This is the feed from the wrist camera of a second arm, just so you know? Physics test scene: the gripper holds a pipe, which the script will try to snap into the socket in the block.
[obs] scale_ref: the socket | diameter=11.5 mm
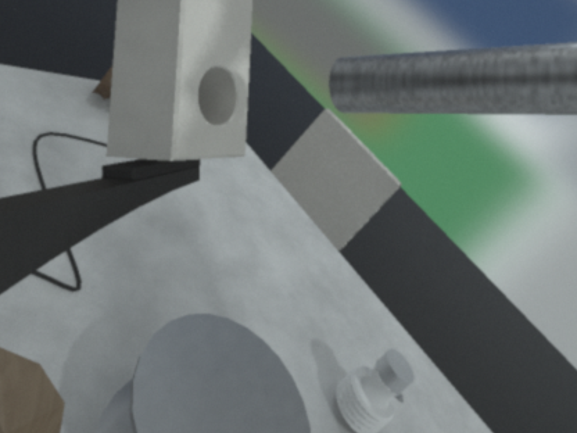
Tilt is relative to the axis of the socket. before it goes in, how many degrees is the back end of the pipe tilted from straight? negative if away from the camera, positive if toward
+8°
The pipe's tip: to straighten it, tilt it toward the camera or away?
Toward, by 8°.
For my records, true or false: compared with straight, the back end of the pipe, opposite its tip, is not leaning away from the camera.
True
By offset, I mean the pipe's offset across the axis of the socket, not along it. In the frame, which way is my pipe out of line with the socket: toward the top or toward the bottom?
top
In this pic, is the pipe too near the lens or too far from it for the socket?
Too far
